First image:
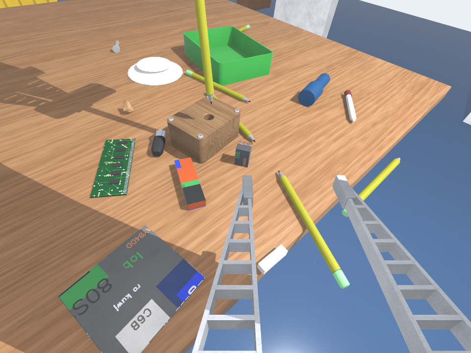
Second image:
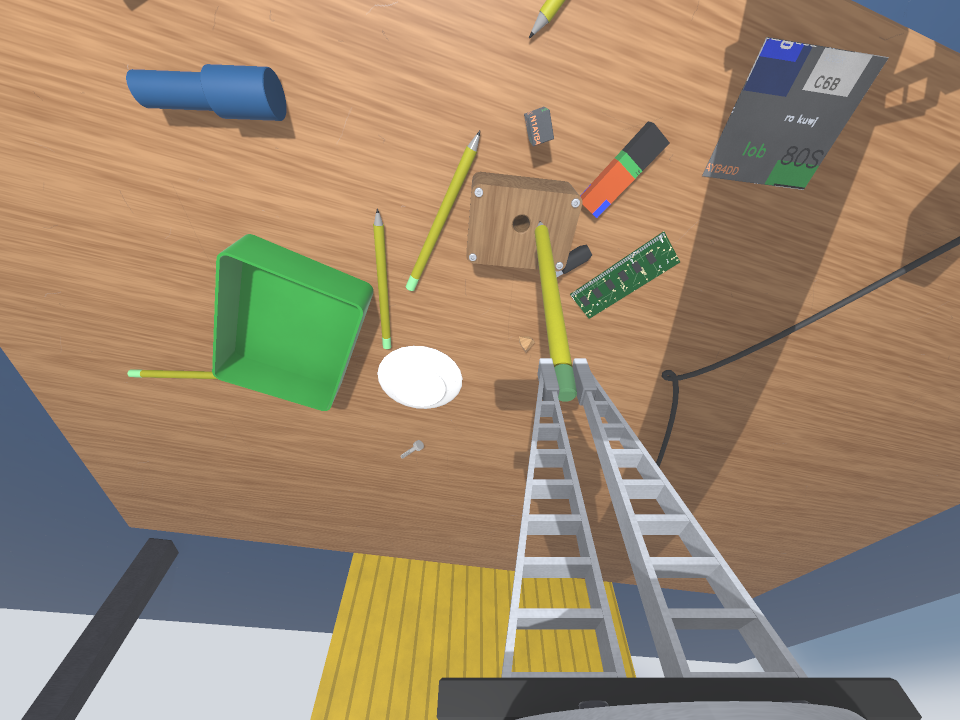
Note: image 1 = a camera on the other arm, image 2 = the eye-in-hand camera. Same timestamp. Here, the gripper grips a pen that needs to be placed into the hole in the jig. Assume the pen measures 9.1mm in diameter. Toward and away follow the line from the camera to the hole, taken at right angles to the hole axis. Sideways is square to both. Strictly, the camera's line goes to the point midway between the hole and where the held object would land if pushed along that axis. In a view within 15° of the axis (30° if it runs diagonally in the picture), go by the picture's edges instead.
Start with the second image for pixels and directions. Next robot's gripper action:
Swing the pen's tail end 6° right and 7° to the near side, pivoting on its leading end. Shift the pen 13.1 mm left and 6.7 mm to the far side. Then guide it straight in.
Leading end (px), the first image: (211, 103)
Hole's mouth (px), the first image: (208, 116)
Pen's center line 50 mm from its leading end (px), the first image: (206, 59)
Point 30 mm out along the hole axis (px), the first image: (208, 95)
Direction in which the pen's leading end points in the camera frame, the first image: [0.04, 0.75, 0.66]
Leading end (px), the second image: (539, 221)
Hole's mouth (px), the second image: (521, 224)
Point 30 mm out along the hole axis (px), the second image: (525, 238)
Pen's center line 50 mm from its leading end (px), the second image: (546, 262)
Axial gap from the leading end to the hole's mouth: 27.9 mm
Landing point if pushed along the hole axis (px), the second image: (535, 209)
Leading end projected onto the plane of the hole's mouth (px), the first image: (211, 123)
